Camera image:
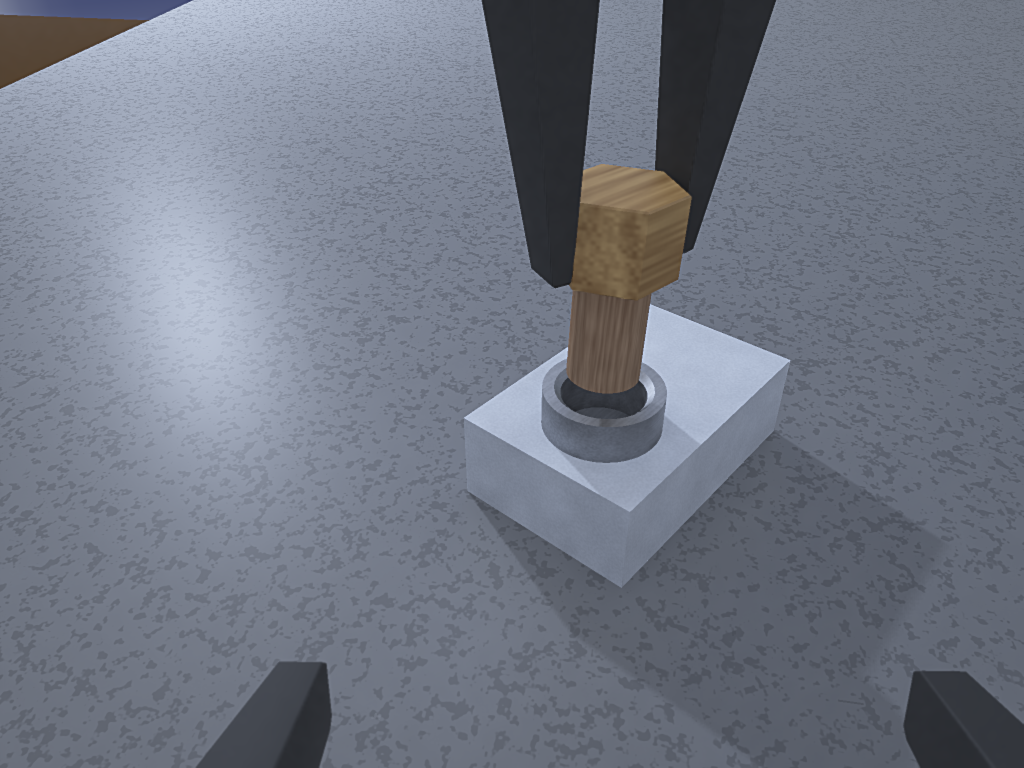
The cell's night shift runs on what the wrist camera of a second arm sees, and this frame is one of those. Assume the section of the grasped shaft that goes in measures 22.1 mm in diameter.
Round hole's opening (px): [604, 387]
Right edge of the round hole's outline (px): [648, 391]
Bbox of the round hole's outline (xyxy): [560, 362, 648, 414]
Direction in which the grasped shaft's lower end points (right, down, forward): [-0.03, 0.82, 0.57]
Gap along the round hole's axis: 7.8 mm
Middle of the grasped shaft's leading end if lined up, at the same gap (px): [605, 367]
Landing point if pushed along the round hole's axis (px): [601, 393]
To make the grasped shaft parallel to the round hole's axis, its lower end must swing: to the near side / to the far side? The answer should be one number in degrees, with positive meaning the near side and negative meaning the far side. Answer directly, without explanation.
-2
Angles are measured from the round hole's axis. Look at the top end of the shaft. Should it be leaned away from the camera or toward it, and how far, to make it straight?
Toward the camera, 2 degrees
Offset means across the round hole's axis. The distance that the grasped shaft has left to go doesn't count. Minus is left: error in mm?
-0.8 mm
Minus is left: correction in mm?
0.8 mm
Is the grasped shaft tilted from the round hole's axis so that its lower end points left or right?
Left
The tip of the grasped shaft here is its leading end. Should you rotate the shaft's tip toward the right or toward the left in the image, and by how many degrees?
Toward the right, 2°
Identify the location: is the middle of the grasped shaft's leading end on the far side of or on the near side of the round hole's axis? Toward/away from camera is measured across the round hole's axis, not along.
Near side
